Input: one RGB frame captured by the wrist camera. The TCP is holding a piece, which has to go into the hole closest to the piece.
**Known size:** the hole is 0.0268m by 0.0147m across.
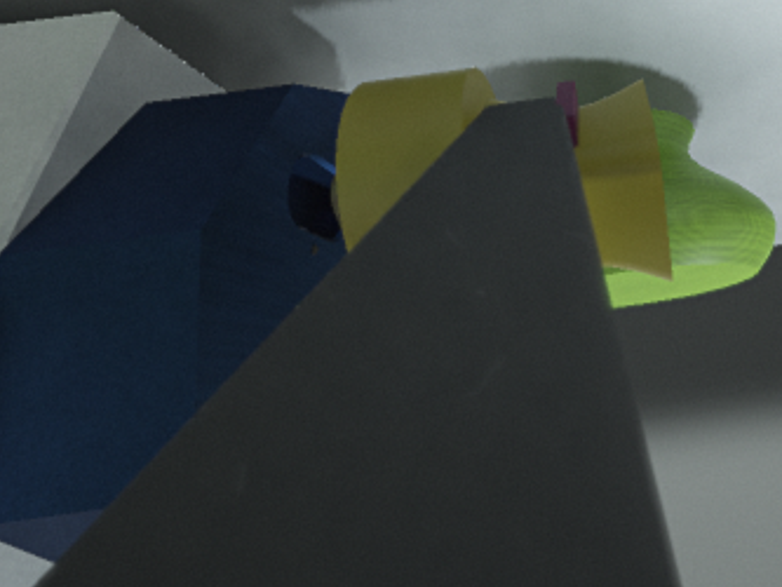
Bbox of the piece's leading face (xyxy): [331, 164, 372, 260]
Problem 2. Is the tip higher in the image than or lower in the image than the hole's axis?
Lower
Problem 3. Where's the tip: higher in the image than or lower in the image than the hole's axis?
Lower
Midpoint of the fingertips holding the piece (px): (539, 178)
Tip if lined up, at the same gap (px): (367, 192)
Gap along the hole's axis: 10.2 mm
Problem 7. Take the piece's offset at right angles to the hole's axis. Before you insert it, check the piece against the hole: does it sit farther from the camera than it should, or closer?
Closer
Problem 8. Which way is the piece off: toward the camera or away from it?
Toward the camera, 7.0 mm.
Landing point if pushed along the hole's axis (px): (305, 219)
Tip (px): (353, 212)
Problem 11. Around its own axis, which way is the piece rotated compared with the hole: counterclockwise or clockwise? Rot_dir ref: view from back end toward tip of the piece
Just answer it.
Clockwise
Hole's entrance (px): (323, 198)
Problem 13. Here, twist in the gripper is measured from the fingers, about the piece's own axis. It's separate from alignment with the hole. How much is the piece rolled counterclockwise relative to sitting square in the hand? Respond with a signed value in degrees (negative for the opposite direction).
0
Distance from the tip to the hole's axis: 8.1 mm
